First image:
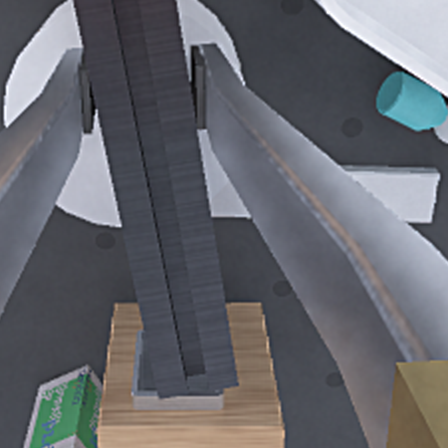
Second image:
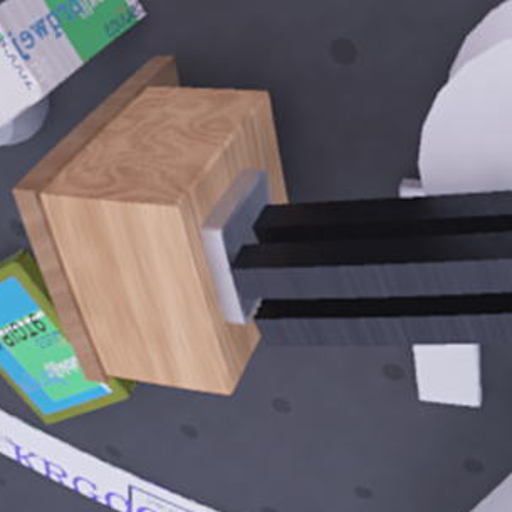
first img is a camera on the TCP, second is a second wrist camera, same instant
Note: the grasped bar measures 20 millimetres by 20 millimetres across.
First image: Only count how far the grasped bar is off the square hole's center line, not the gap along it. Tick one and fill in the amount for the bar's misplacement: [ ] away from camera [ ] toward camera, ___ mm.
Toward camera, 3 mm
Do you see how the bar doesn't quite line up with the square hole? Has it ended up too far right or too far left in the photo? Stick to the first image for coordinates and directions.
It's ended up too far right.
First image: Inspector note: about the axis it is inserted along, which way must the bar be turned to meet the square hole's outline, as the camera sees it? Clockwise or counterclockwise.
clockwise
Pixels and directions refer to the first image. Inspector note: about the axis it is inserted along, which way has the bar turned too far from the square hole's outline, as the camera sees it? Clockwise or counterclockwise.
counterclockwise
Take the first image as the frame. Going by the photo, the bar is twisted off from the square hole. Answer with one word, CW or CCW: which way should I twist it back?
CW
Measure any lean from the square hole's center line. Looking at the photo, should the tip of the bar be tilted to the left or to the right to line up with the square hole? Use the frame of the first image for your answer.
To the left.
